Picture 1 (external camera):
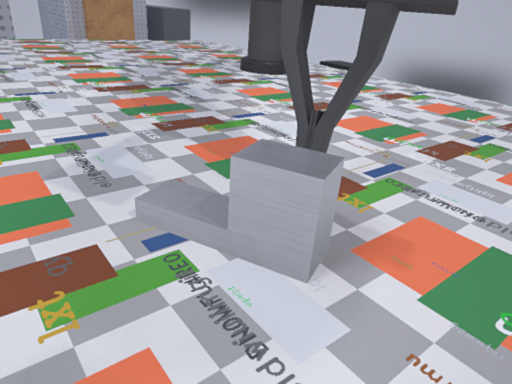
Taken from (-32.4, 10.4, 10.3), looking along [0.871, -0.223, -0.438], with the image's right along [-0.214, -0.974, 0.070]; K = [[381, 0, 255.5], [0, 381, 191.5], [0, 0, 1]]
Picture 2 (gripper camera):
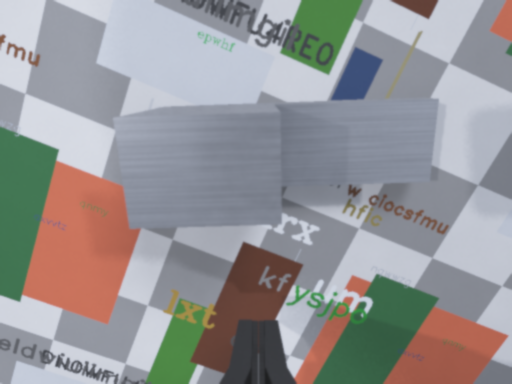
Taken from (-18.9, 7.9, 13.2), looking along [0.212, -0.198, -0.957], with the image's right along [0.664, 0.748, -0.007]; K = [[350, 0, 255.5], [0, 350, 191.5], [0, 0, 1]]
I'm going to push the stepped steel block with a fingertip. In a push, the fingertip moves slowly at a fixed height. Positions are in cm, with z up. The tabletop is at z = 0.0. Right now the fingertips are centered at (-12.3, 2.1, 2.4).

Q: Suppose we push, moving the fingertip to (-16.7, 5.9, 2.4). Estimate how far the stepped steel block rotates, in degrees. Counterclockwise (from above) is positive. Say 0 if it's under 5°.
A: 0
